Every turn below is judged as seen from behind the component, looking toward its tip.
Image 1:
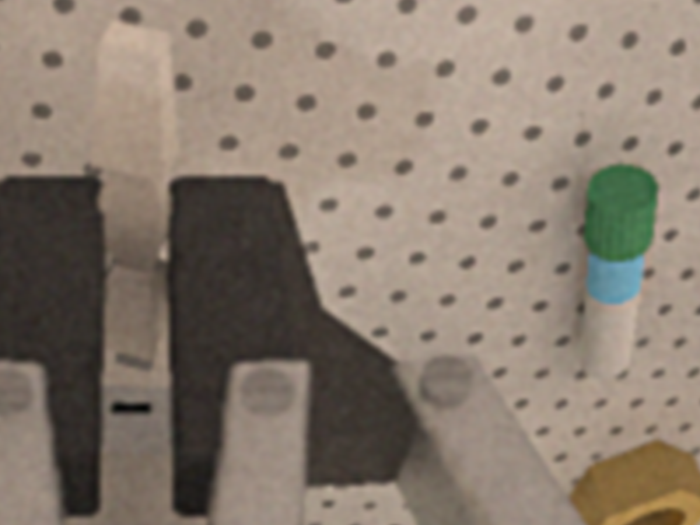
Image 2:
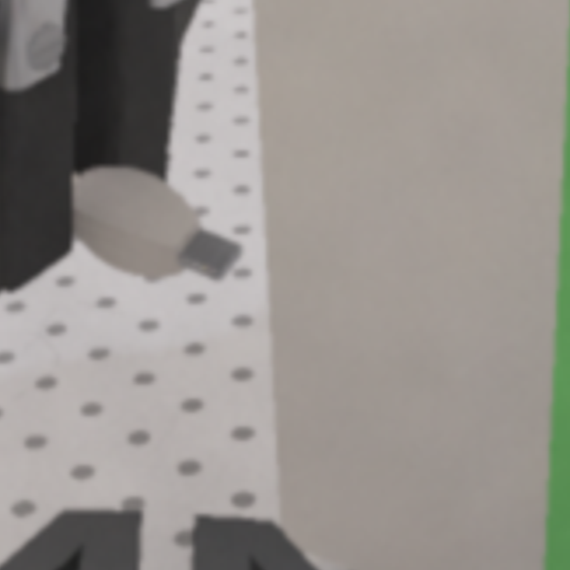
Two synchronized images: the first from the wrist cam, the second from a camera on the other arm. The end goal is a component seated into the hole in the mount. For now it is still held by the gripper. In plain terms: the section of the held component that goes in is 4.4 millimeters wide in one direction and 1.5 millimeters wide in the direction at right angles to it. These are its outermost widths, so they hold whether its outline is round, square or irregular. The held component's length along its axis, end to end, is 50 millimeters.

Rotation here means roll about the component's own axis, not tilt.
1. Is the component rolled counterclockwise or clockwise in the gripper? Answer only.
Clockwise
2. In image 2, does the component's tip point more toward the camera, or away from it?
Toward
